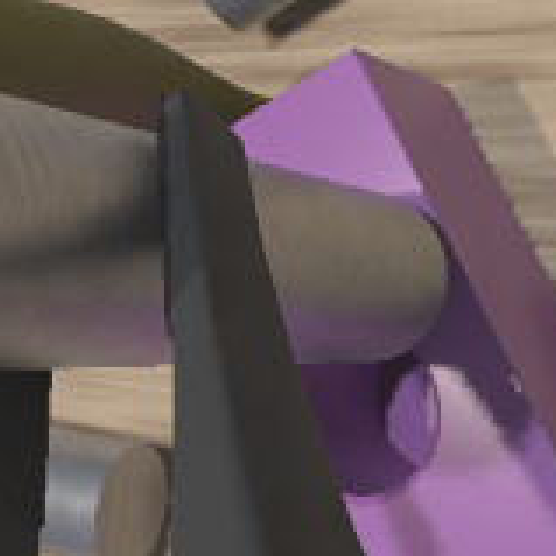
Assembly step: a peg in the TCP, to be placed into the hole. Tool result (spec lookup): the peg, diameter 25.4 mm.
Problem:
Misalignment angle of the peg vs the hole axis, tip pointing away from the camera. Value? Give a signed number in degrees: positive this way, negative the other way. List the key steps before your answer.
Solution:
Tip at (364, 276)
50 mm back along its center line: (199, 256)
If it were straight, that would be at (191, 261)
The difference has a component of 7.7 px nearer to the camera
At about 7.24 px/mm, that's 7.7 / 7.24 = 1.1 mm
Its tail end leans asin(1.1 / 50) = 1° that way, so its tip points further from the camera
Final answer: +1
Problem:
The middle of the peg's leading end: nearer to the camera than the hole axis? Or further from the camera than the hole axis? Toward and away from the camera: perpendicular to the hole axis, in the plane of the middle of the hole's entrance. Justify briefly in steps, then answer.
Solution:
Tip at (364, 276), hole at (351, 410)
Gap along the axis ≈ 5.8 mm
Pushed straight in, it lands at (380, 277)
Its miss has a component of 34.0 px nearer to the camera
Scale that way ≈ 6.04 px/mm
Offset = 34.0 / 6.04 = 5.6 mm
Final answer: nearer
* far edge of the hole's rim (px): (276, 409)
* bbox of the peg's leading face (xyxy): [288, 192, 446, 361]
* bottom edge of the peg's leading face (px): (368, 361)
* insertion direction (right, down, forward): [0.56, 0.12, 0.82]
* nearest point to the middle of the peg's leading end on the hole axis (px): (335, 412)
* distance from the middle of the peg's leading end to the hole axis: 20.8 mm
